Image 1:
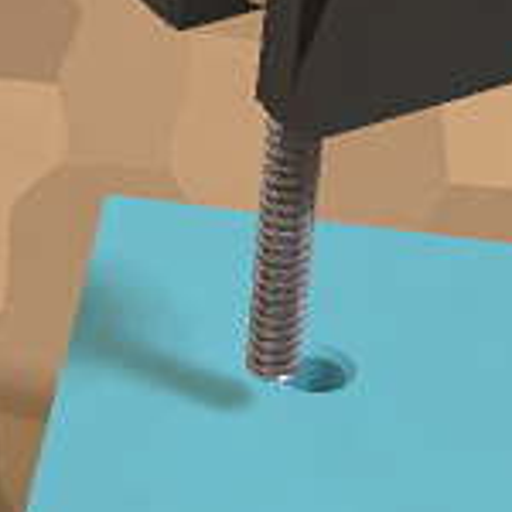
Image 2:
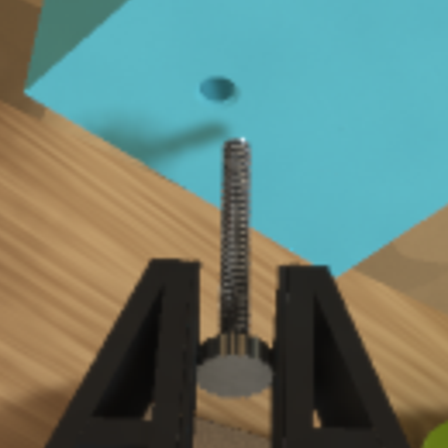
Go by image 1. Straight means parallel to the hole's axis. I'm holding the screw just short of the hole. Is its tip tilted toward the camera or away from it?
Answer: Away from the camera.
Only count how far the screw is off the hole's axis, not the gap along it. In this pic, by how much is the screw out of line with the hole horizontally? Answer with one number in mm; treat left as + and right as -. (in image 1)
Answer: +2 mm
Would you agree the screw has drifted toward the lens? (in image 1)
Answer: Yes
